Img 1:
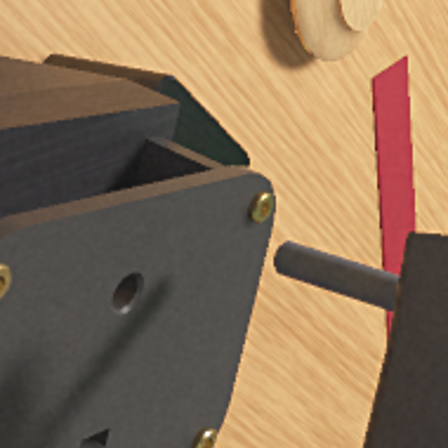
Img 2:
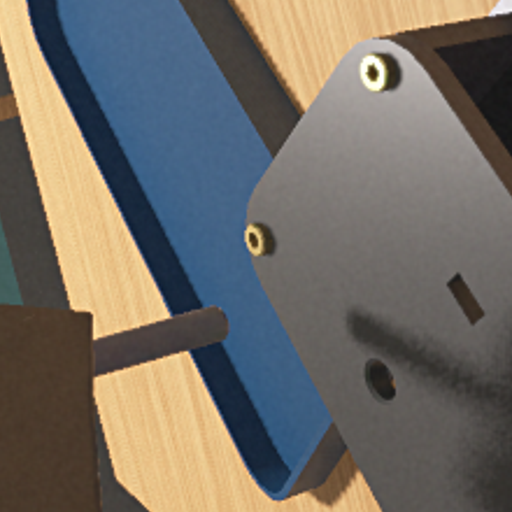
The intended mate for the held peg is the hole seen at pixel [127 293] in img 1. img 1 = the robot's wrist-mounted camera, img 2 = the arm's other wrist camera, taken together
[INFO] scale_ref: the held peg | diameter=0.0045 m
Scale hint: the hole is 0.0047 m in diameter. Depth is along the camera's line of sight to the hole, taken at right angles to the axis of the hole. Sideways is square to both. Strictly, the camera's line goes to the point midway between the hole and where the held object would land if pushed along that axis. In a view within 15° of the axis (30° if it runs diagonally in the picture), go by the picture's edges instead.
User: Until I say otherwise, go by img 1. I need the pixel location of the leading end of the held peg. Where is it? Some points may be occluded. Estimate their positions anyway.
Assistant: [280, 256]

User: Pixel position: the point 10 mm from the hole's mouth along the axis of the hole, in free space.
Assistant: [188, 325]

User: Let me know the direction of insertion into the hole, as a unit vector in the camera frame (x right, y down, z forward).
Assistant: [-0.84, -0.29, 0.46]

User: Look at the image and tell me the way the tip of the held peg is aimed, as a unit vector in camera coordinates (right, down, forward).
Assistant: [-0.87, -0.17, 0.46]

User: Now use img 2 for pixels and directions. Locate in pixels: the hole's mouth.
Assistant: [379, 381]

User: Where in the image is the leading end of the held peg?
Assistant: [223, 321]

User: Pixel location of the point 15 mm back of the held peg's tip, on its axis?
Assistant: [114, 352]

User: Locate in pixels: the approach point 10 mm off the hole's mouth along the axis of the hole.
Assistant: [310, 401]

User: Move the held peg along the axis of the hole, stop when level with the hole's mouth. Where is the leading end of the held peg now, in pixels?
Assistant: [299, 301]

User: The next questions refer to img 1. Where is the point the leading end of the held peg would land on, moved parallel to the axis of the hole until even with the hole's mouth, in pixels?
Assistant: [211, 223]

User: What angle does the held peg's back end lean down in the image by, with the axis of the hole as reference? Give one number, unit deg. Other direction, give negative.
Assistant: -6

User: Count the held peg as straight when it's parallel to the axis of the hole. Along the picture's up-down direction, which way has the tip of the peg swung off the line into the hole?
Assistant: Downward

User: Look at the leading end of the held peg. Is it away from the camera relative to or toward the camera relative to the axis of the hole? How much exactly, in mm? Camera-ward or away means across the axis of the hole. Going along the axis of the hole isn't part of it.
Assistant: away, 9.9 mm

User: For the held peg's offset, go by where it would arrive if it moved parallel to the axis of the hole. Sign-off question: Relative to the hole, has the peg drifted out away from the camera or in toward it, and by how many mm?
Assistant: Out away from the camera, 9.9 mm

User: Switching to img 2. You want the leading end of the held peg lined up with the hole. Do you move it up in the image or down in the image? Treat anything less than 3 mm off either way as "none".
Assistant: down
